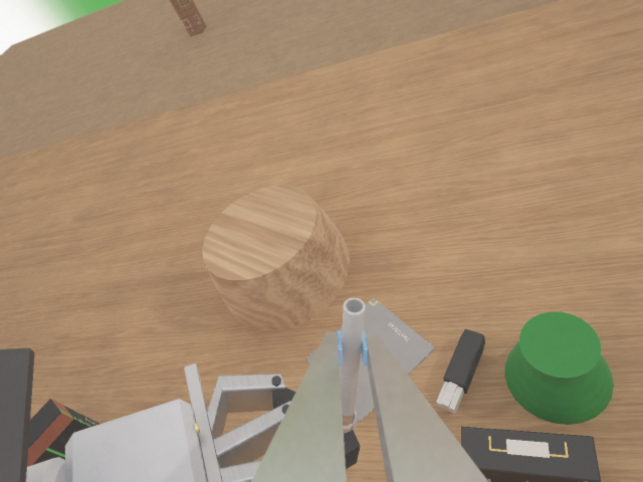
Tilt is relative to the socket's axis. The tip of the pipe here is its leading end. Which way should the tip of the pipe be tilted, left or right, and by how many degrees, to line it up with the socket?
Left, 2 degrees
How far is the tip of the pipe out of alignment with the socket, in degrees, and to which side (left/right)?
2 degrees, right
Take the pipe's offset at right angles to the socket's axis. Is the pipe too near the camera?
No
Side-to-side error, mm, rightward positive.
0.8 mm
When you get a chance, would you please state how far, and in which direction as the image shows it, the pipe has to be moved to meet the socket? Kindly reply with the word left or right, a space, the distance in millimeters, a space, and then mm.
left 0.8 mm
